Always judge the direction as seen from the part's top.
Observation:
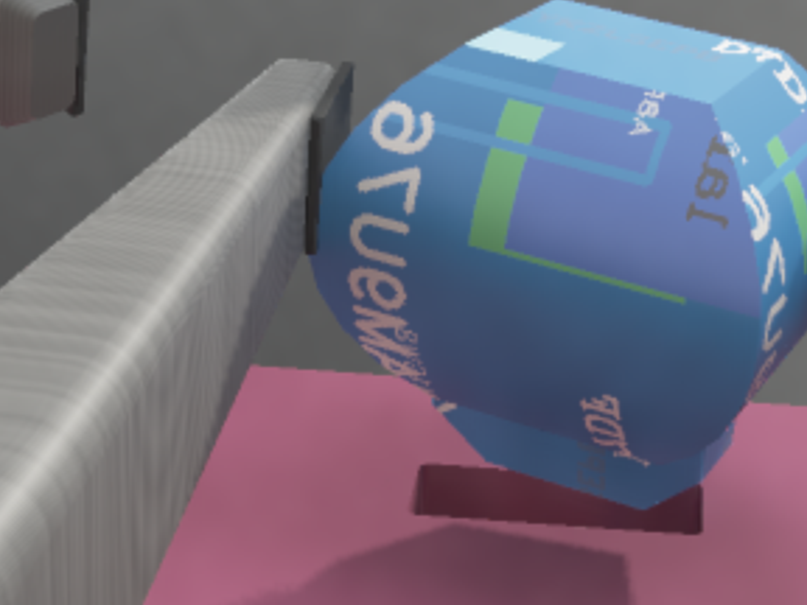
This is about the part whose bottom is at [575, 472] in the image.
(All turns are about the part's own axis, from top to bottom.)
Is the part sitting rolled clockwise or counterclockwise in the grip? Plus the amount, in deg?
20 degrees clockwise
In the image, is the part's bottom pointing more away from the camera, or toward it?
away
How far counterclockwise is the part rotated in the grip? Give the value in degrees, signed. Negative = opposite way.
-20
